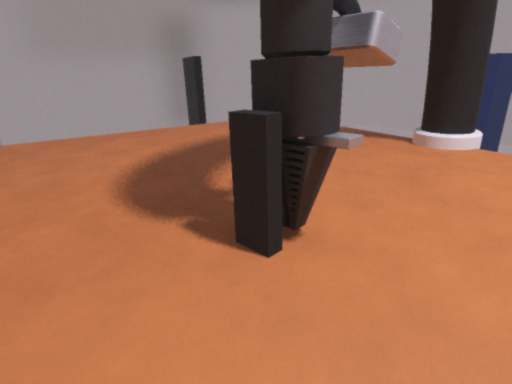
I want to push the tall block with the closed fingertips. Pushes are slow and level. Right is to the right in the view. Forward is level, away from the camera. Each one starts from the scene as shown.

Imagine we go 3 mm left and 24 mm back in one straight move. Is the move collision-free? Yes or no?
No

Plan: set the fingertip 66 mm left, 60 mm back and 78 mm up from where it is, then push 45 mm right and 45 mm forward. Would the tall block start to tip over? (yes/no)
yes

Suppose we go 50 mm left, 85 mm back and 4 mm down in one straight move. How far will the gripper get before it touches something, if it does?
About 6 mm
